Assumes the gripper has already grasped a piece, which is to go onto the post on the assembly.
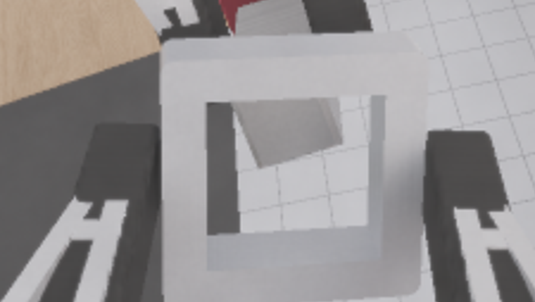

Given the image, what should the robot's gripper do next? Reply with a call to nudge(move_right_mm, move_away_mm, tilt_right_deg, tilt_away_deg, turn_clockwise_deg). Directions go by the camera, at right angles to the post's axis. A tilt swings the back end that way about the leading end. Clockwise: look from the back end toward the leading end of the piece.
nudge(-0.1, 1.3, -8, 8, -20)
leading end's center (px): (287,153)
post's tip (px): (286,123)
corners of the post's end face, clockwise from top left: (236,102), (310,79), (335,144), (262,166)
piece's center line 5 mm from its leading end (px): (292,169)
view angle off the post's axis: 32°
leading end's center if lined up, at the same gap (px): (286,161)
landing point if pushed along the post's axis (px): (287,115)
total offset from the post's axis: 1.3 mm
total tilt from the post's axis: 11°
